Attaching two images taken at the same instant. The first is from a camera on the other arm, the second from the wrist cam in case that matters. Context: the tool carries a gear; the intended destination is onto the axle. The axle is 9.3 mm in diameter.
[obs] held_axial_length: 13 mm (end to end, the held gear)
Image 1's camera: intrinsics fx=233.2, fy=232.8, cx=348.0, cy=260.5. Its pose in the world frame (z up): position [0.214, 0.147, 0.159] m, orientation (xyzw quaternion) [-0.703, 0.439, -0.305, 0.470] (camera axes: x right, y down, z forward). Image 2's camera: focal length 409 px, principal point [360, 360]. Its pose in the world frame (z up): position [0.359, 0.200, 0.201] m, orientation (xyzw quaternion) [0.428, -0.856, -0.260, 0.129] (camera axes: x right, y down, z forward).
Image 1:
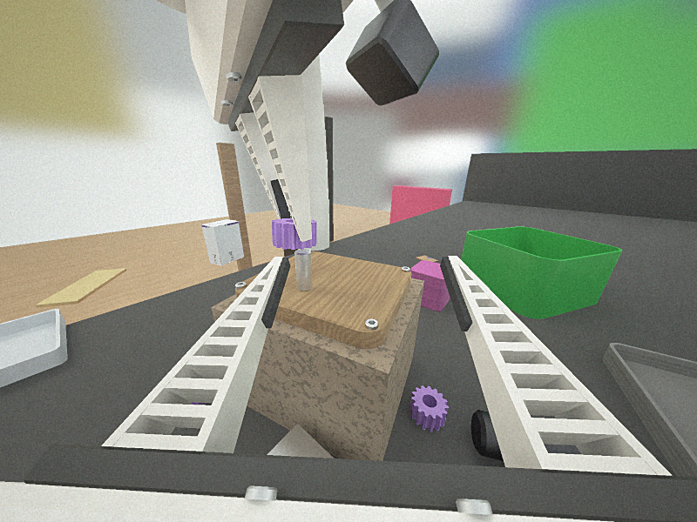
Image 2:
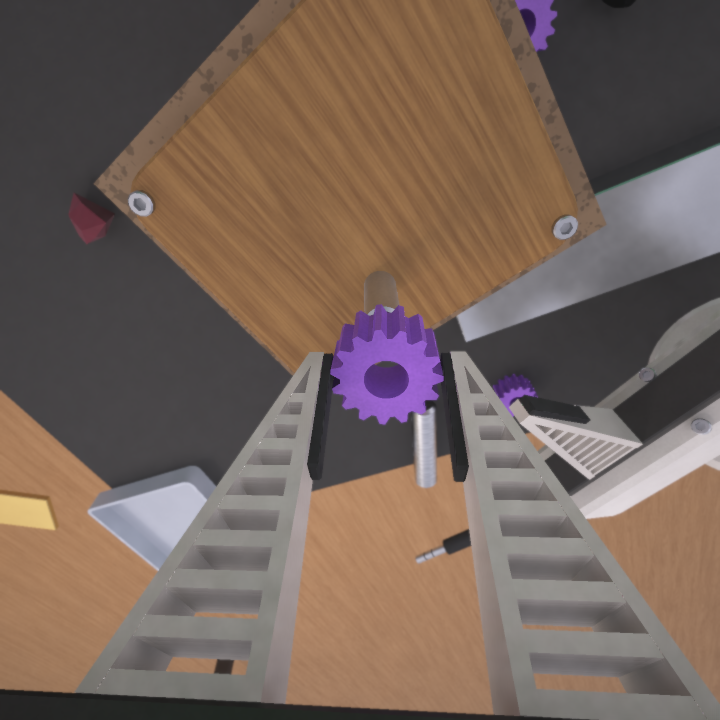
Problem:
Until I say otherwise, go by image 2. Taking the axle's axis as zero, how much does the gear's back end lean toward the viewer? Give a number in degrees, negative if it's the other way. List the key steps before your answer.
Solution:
Leading end at [386, 350]
10 mm back along its center line: [386, 372]
If it were straight, that would be at [388, 375]
The difference has a component of 2.3 px toward the viewer
At about 3.72 px/mm, that's 2.3 / 3.72 = 0.6 mm
Its back end leans asin(0.6 / 10) = 3° that way, so its leading end points away from the viewer
Answer: 3
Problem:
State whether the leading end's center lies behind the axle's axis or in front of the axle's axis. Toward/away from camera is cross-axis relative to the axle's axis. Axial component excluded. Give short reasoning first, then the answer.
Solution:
Image 2: leading end at [386, 350], axle at [383, 325]
Image 1: leading end at [295, 244], axle at [302, 250]
Let g be the gap along the axis, d the offset away from image 2's camera, and s the offset to the right in image 2
s ≈ 0.1 mm
In image 2 it looks 6.0 mm out along the axis: 0.49 g + 0.87 d = 6.0
In image 1 it looks 3.9 mm out along the axis: 0.94 g - 0.13 d - 0.3 s = 3.9
Solving: g = 4.8 mm, d = 4.2 mm
Answer: behind
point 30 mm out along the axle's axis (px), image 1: [299, 197]
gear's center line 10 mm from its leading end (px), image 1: [294, 226]
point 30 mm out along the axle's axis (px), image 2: [391, 405]
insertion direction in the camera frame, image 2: [0.00, -0.56, 0.83]
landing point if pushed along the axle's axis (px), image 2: [385, 340]
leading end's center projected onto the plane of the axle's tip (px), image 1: [295, 252]
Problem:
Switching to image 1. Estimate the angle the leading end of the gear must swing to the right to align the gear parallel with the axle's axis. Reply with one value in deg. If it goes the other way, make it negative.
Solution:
2
